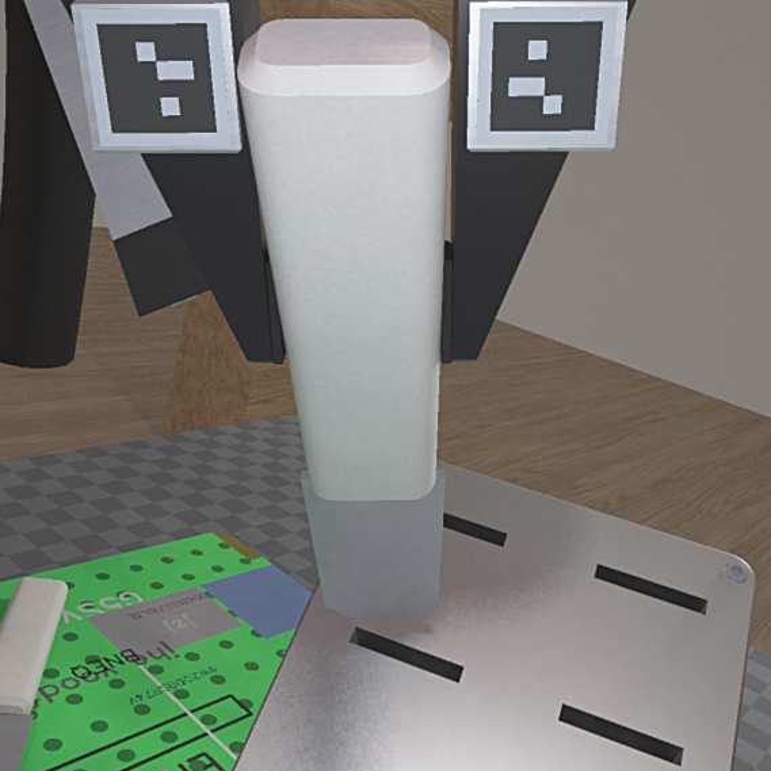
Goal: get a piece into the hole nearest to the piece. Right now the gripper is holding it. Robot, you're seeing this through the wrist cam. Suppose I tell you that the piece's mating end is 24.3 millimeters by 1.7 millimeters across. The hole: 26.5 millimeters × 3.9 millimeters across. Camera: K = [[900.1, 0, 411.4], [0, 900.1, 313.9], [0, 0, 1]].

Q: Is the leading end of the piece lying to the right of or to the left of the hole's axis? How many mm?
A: 4.8 mm left

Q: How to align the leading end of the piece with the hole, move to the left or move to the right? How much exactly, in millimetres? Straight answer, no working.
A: 4.8 mm right

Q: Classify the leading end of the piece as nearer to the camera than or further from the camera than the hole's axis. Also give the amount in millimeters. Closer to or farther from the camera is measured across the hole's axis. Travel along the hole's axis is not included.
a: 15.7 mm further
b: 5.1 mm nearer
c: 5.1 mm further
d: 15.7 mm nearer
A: c

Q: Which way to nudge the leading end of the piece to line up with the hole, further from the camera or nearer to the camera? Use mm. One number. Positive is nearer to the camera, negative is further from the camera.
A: 5.1

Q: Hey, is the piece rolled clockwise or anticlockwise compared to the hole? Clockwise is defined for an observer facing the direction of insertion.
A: anticlockwise

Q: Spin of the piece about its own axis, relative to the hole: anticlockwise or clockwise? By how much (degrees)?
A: 21 deg anticlockwise

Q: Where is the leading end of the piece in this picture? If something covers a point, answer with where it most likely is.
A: (382, 616)

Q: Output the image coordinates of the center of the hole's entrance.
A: (406, 654)

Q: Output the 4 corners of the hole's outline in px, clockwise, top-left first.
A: (355, 626), (464, 666), (459, 683), (348, 642)

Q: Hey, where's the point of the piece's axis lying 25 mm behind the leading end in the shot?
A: (379, 568)

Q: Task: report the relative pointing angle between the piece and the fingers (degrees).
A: 26

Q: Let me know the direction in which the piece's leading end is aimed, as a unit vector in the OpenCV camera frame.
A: [0.00, 0.64, 0.77]

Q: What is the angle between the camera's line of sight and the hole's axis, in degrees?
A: 19

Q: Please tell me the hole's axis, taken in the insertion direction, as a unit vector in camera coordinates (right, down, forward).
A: [0.00, 0.64, 0.77]

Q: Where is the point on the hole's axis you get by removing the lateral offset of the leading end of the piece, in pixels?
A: (405, 638)

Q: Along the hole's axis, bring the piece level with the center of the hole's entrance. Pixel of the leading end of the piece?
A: (384, 633)
